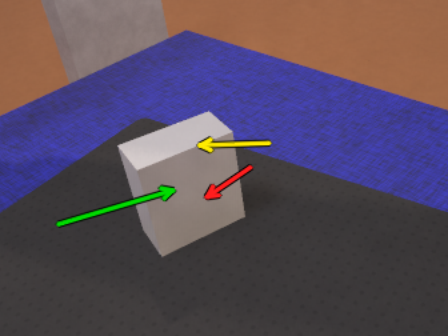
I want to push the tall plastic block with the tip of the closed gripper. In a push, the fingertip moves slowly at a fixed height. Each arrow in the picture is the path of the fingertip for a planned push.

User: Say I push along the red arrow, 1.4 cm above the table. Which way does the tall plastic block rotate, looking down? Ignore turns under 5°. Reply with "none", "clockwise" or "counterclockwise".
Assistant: none
